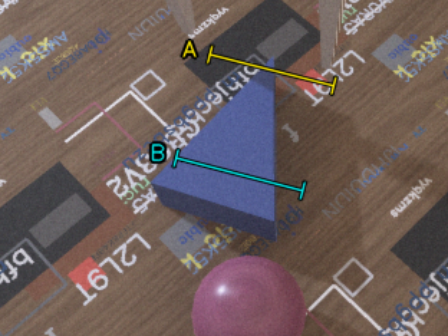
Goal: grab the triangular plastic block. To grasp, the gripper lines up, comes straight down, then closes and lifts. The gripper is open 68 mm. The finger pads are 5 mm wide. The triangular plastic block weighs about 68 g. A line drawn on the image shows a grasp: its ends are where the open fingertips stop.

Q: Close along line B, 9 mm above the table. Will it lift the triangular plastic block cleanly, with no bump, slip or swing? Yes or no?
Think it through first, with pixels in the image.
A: Open fingertips: (176, 158) and (302, 190)
Way in: clear.
The fingers overlap it by 19 mm from their tips.
Width at the pads: 47 mm
Once gripped, the pads press on it about 20° from head-on.
Weight: about 68 g
Center of mass: (236, 162), 4 mm horizontally from the middle of where it's gripped
The pads can hold that.
Answer: Yes
